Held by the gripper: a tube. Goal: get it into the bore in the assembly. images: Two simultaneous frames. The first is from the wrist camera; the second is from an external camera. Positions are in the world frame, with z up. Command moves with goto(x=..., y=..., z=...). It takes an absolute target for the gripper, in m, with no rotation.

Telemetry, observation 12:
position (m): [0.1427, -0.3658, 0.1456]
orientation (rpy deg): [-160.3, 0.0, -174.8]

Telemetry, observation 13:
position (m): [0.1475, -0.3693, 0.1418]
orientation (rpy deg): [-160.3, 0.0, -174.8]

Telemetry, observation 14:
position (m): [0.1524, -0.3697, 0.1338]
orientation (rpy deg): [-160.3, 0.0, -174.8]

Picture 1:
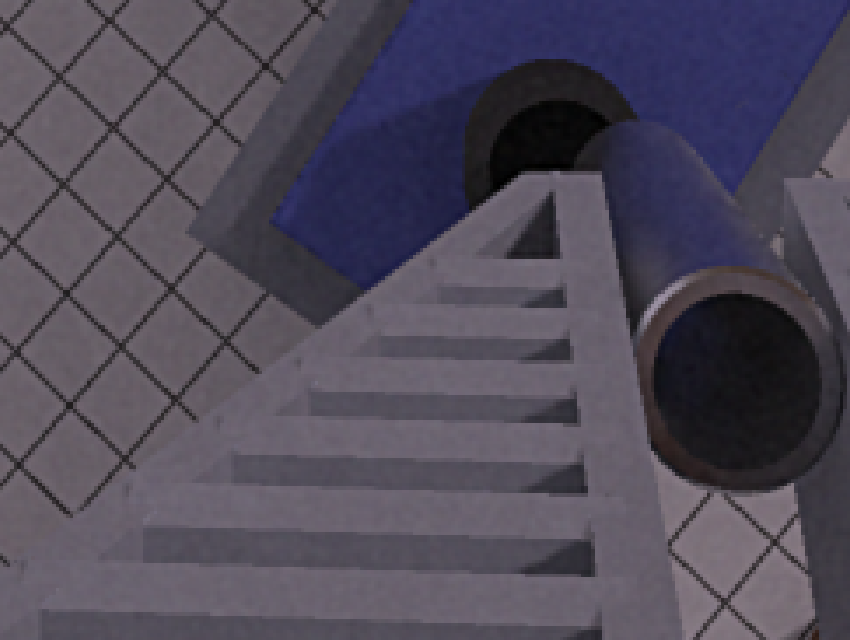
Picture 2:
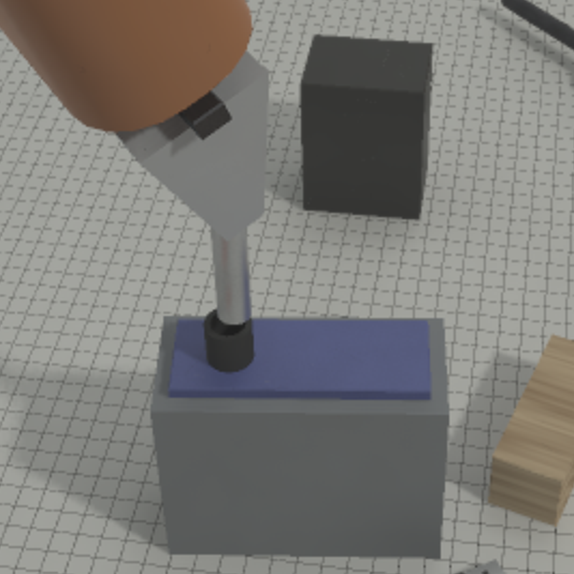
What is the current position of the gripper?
[0.1524, -0.3697, 0.1338]
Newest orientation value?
[-160.3, 0.0, -174.8]
